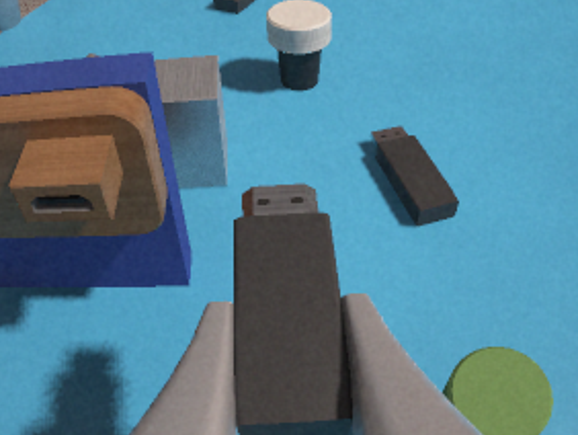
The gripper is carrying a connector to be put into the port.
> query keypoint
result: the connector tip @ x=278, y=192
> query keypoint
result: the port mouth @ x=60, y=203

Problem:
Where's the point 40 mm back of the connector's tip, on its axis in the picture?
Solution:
x=292, y=388
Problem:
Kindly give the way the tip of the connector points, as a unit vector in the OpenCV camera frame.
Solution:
[0.00, -0.73, 0.69]
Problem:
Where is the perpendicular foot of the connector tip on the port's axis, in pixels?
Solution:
x=52, y=232
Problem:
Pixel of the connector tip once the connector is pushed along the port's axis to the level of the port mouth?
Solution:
x=277, y=162
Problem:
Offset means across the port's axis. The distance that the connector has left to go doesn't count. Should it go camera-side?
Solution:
No.
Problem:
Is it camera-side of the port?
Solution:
Yes.
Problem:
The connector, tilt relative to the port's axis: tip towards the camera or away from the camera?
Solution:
Towards
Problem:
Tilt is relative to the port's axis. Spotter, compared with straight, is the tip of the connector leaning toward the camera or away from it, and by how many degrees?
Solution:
Toward the camera, 1.8°
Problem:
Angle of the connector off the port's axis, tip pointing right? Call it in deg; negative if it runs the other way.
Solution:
-1.5
